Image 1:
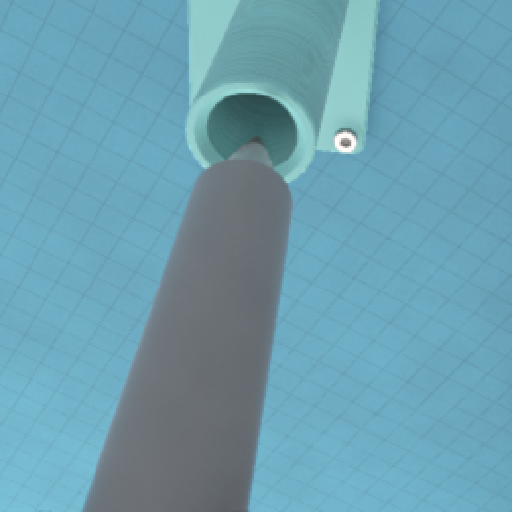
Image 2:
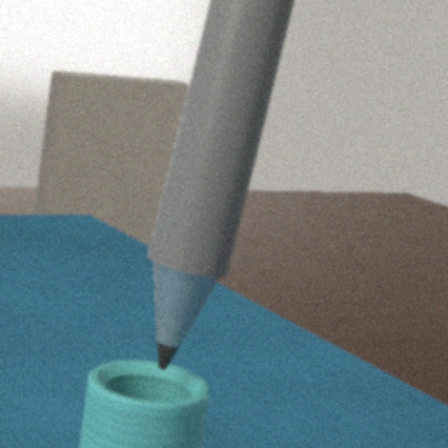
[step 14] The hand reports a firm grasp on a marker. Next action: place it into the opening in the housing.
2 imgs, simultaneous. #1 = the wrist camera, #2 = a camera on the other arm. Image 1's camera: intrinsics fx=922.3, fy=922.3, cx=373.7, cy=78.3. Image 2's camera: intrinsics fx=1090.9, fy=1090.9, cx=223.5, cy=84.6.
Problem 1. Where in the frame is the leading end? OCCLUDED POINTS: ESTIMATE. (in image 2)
(162, 368)

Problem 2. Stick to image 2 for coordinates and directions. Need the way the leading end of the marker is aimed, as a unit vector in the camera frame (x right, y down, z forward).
[-0.24, 0.97, 0.02]

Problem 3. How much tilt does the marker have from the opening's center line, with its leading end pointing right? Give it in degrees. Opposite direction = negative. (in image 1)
-2

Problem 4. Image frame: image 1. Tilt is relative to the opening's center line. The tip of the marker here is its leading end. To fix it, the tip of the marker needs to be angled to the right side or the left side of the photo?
It needs to be angled to the right side.

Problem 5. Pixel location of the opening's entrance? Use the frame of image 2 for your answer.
(149, 381)

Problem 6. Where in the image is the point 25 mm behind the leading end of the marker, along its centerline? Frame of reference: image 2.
(191, 249)

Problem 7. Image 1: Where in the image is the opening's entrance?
(250, 137)

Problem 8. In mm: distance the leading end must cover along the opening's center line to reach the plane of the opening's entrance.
2.8 mm

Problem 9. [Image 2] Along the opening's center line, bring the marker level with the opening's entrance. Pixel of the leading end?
(160, 381)

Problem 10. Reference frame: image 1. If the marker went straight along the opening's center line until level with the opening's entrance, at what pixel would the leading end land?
(259, 131)

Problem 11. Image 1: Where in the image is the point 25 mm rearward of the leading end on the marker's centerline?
(239, 214)

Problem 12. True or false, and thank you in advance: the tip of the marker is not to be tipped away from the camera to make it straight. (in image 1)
True

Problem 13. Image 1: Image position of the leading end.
(257, 140)

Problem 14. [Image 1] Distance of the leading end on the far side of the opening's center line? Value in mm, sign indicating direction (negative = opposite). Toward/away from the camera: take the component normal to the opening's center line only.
-1.9

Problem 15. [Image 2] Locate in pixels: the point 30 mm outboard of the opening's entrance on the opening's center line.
(168, 236)
